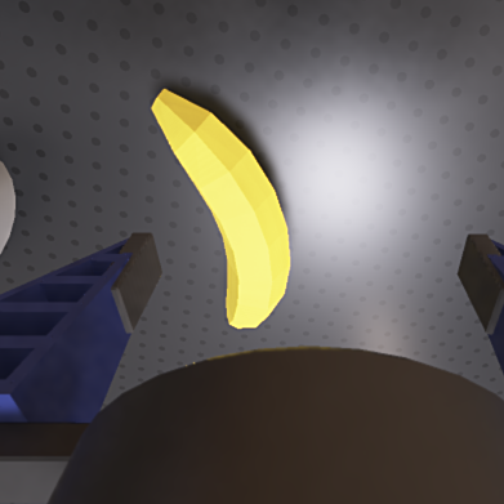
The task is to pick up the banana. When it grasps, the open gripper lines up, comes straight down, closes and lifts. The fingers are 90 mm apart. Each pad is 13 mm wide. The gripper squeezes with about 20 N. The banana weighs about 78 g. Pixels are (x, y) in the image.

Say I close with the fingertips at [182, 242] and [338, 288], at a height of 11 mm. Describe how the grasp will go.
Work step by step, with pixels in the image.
Way in: clear.
The fingers overlap it by 18 mm from their tips.
Width at the pads: 38 mm
Once gripped, the pads press on it head-on.
Weight: about 78 g
Center of mass: [242, 232], 21 mm horizontally from the middle of where it's gripped
The pads can hold that.
Answer: It's held firmly, and lifts cleanly.
